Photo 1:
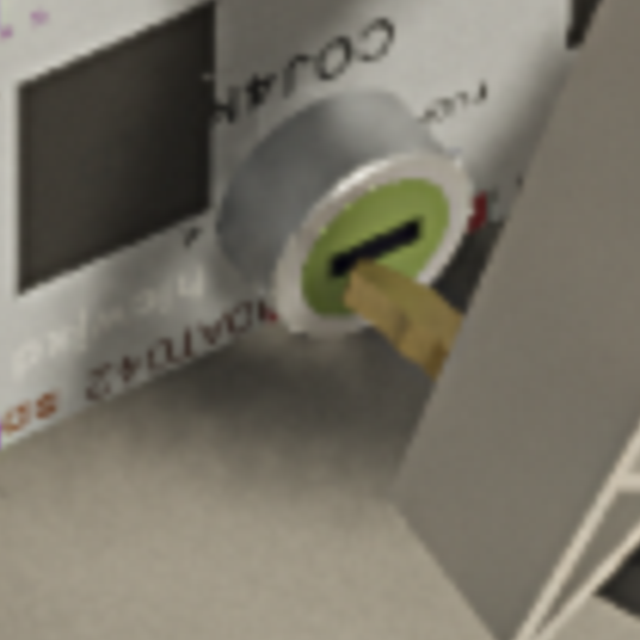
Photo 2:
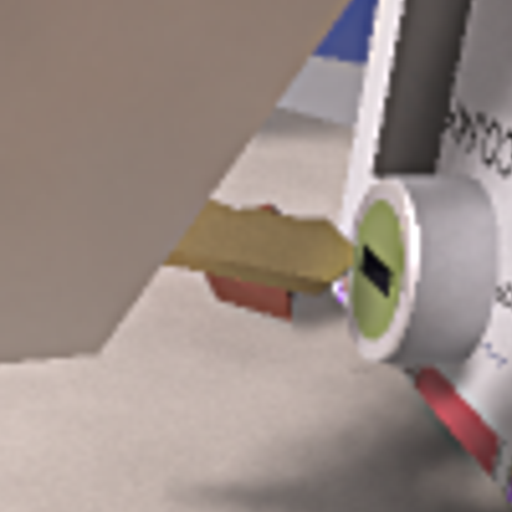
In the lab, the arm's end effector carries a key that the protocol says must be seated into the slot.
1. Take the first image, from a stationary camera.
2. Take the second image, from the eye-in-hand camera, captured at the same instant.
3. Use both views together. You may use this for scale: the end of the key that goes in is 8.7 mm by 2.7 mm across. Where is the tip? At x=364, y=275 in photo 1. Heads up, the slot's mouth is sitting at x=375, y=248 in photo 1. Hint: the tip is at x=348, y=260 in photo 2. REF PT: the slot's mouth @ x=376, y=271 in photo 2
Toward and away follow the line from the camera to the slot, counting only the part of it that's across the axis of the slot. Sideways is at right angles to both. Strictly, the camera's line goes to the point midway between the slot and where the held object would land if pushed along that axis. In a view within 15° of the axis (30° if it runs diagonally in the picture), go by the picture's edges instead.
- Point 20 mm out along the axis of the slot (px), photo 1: x=511, y=404
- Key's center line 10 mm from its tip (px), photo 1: x=431, y=337
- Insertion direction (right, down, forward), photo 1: [-0.50, -0.60, 0.62]
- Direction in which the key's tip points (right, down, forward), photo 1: [-0.49, -0.46, 0.74]
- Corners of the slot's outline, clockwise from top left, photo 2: x=365, y=243, x=393, y=271, x=387, y=300, x=359, y=270
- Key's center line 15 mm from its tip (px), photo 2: x=215, y=232
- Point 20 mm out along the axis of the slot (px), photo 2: x=189, y=268
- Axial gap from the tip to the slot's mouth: 2 mm
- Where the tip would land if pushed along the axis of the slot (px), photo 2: x=368, y=261
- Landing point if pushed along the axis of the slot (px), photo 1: x=348, y=258
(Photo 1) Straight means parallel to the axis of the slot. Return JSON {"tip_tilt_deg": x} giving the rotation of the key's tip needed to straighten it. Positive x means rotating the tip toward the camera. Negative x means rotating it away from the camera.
{"tip_tilt_deg": 9}
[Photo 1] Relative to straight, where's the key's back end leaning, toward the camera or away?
It's leaning toward the camera.
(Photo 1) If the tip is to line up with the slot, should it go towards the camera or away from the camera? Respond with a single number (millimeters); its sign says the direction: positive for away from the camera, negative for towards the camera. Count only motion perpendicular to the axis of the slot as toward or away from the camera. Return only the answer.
+1
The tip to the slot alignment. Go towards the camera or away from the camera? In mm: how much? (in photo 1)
Away, 1 mm
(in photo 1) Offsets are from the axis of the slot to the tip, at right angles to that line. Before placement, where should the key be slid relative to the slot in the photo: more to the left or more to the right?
It should be slid more to the right.
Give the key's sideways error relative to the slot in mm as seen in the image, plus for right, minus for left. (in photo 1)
-2 mm
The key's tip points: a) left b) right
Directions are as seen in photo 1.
a
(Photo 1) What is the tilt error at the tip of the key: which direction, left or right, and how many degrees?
Left, 5°
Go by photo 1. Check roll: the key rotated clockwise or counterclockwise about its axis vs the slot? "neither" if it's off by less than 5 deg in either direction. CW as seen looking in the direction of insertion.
Clockwise
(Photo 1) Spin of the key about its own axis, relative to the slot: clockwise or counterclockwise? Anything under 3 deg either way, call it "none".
Clockwise
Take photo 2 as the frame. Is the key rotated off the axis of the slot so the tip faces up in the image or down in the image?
Down
